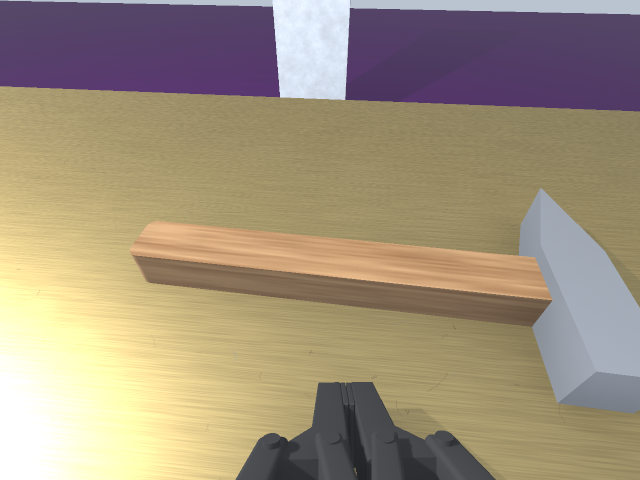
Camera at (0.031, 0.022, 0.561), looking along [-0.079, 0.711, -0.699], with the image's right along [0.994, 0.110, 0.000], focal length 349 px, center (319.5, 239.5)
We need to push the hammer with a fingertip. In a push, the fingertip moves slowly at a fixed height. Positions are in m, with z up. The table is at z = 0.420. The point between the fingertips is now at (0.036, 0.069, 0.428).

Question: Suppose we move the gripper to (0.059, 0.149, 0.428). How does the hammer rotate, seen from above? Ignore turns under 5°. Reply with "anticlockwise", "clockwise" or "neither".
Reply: clockwise
